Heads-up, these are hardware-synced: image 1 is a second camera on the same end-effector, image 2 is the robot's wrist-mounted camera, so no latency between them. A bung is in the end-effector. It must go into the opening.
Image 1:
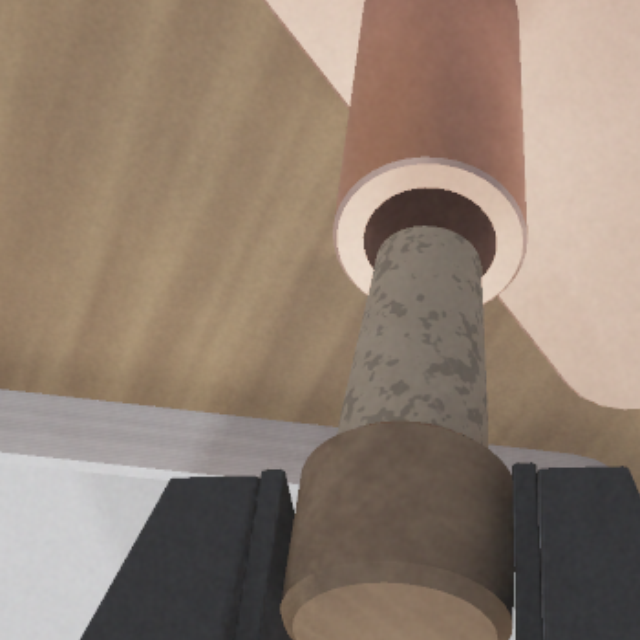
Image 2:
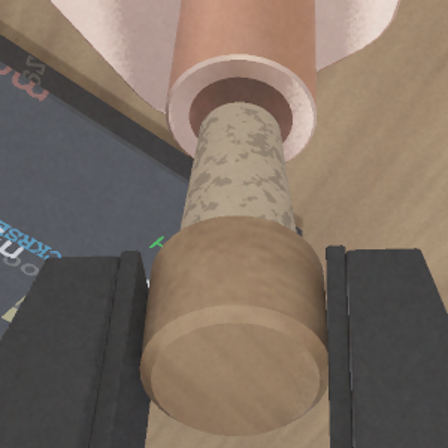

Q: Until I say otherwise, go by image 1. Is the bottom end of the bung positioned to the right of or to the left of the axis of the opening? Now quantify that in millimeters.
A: 0.0 mm

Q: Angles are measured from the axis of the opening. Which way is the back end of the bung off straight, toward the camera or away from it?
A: Away from the camera, by 6°.

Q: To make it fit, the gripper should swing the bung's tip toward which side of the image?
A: Left

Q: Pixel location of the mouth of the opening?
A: [430, 244]

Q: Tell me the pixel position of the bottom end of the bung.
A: [428, 265]

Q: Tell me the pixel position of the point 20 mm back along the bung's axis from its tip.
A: [412, 449]

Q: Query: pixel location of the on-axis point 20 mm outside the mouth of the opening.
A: [422, 403]

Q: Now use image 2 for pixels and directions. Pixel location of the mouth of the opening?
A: [241, 119]

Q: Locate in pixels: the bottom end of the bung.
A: [240, 137]

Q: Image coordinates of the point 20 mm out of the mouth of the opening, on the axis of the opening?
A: [232, 247]

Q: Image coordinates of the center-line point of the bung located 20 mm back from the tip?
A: [238, 255]

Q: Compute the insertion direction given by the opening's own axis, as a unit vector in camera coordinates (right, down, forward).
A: [0.01, -0.73, 0.68]

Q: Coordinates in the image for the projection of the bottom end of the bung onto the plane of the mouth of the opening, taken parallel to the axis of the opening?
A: [241, 119]

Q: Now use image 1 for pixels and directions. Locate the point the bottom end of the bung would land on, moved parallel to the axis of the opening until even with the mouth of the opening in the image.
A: [429, 244]

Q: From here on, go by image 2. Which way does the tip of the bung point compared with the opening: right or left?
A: Left
